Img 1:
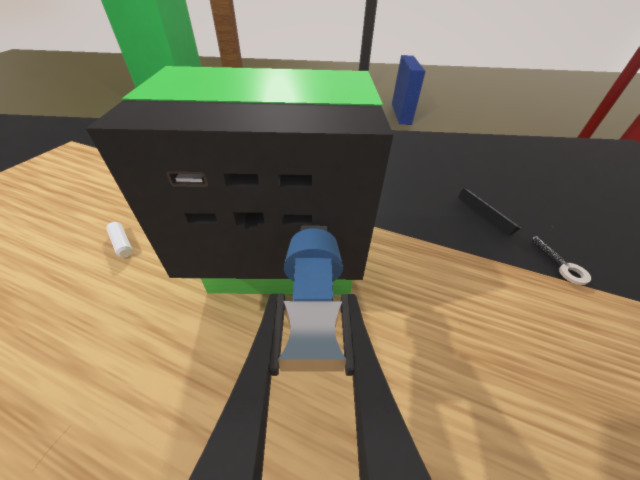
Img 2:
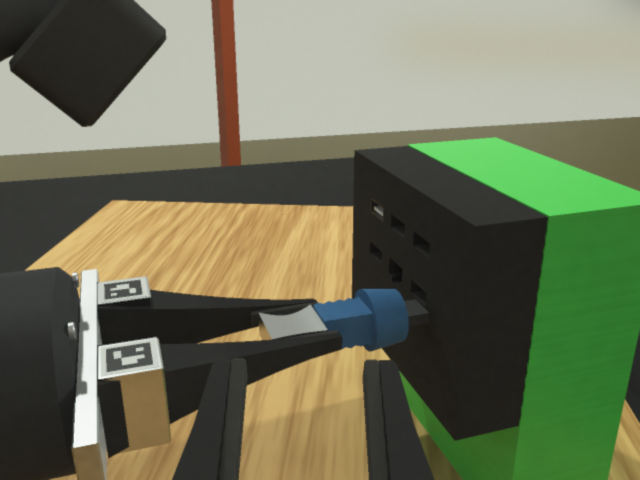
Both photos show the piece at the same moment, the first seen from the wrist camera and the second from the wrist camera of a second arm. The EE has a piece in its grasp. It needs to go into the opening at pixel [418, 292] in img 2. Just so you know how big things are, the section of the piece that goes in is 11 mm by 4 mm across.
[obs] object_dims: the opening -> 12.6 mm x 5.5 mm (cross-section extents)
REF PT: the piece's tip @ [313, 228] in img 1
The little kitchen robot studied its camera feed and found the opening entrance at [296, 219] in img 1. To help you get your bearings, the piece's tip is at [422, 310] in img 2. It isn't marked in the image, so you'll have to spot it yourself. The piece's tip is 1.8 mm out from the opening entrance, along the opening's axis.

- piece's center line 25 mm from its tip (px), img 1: [313, 275]
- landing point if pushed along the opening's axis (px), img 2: [426, 310]

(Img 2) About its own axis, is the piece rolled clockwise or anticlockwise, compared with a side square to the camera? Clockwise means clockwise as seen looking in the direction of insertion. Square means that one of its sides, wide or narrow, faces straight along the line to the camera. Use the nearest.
clockwise
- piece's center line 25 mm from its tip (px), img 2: [357, 321]
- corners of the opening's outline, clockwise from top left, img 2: [411, 279], [426, 293], [425, 307], [410, 292]
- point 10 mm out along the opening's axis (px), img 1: [295, 236]

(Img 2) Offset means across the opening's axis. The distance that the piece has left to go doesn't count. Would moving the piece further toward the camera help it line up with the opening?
No

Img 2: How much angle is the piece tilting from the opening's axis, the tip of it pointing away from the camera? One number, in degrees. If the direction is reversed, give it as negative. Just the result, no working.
0
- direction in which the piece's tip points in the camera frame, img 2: [0.95, -0.12, 0.29]
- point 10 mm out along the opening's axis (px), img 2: [393, 296]

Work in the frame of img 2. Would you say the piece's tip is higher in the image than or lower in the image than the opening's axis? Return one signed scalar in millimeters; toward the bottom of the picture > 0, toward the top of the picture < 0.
6.6

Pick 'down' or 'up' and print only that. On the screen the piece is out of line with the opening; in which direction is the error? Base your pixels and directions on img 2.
down
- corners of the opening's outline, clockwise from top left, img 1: [281, 214], [311, 214], [311, 224], [282, 224]
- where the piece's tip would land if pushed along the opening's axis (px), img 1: [313, 226]
